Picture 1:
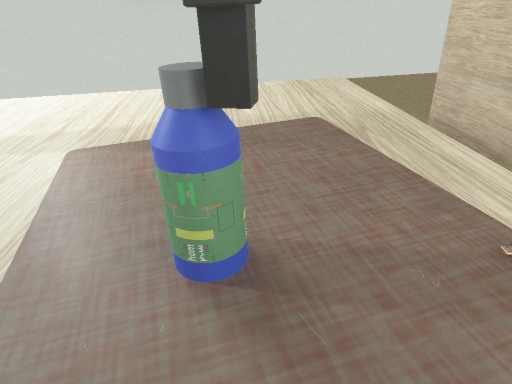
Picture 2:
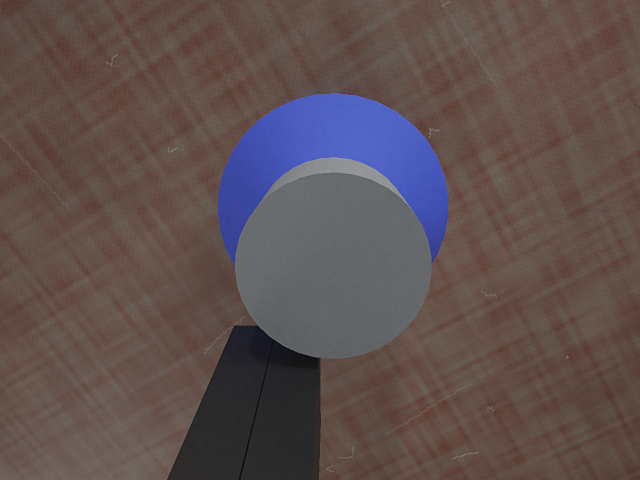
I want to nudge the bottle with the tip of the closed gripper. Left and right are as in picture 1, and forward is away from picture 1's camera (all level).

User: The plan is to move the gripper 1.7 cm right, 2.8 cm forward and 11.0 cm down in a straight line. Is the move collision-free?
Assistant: No.
